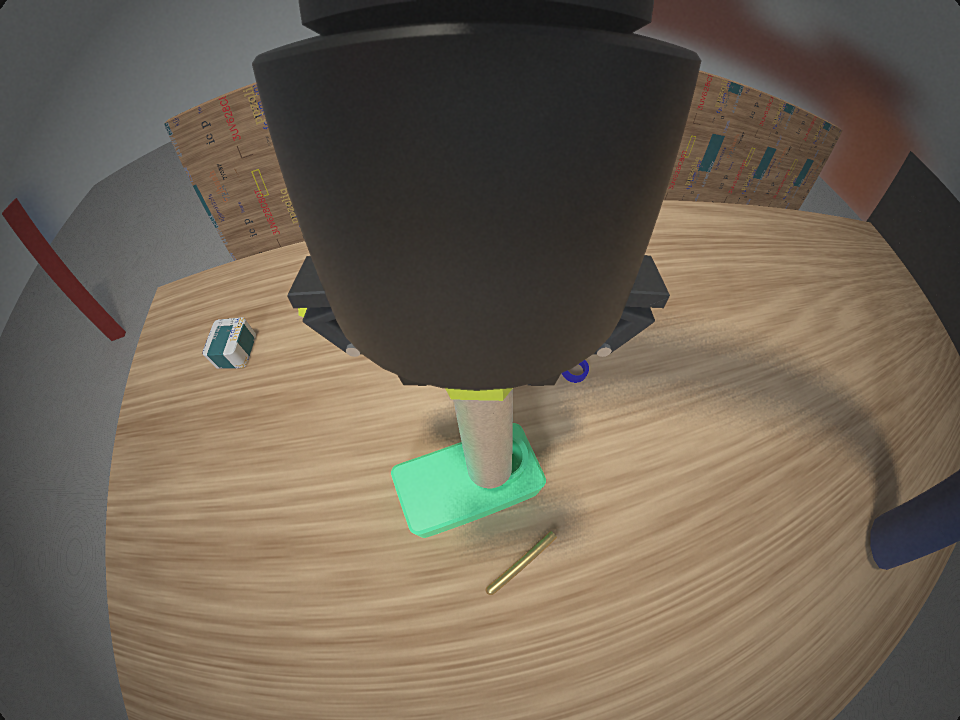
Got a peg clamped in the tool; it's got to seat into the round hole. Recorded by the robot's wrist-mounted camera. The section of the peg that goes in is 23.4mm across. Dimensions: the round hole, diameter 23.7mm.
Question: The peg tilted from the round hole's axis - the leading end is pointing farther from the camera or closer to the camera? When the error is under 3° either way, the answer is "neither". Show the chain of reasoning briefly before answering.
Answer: If it were straight, the peg would be seen about 15° from end-on
It's seen about 27° from end-on
Its top leans 27 - 15 = 12° farther from the camera, so its leading end points closer to the camera
Answer: Closer

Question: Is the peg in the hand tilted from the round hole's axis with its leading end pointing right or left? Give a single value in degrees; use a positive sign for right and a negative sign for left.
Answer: 6

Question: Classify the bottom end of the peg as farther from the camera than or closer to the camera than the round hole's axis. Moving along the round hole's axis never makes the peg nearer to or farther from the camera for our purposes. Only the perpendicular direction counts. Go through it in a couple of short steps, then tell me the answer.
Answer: Leading end at (489, 469), round hole at (502, 455)
Gap along the axis ≈ 15.8 mm
Pushed straight in, it lands at (488, 476)
Its miss has a component of 23.5 px closer to the camera
Scale that way ≈ 1.65 px/mm
Offset = 23.5 / 1.65 = 14.2 mm
Answer: Closer

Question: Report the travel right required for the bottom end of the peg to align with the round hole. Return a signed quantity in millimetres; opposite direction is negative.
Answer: 5.5
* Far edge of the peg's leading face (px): (493, 454)
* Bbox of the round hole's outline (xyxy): [482, 436, 522, 474]
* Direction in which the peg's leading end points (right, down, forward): [0.06, 0.69, 0.72]
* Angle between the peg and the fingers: 8°
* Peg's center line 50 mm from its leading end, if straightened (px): (494, 439)
